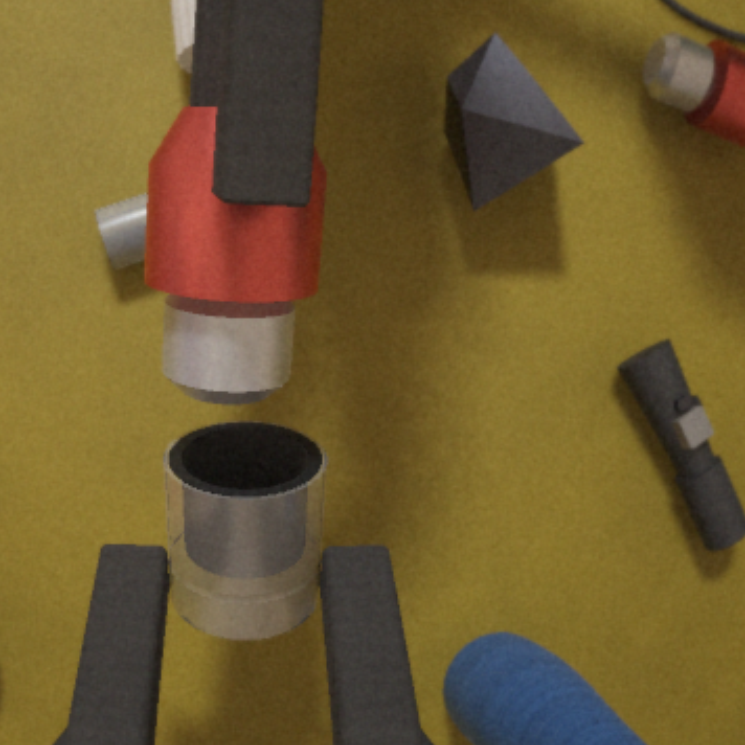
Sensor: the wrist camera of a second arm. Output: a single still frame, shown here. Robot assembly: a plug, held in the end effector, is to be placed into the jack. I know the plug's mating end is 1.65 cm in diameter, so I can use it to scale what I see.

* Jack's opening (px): [245, 456]
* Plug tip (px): [225, 389]
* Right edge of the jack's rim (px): [308, 456]
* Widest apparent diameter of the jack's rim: 127 px
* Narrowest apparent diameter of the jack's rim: 62 px
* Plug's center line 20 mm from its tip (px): [233, 235]
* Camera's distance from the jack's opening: 11.0 cm
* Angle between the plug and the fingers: 0°
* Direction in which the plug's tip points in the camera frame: [-0.06, 0.96, 0.26]
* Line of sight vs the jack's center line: 61°
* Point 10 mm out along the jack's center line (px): [245, 388]
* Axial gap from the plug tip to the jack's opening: 9.5 mm
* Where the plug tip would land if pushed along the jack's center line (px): [225, 454]
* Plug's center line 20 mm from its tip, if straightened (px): [224, 238]
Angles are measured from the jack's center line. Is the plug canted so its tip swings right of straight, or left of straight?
Left
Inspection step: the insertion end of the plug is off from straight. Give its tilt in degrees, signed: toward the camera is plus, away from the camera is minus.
6°
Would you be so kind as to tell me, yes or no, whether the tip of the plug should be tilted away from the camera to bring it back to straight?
Yes
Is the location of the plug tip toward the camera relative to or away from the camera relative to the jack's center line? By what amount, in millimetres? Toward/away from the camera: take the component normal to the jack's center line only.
Away, 0.8 mm
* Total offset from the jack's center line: 2.7 mm
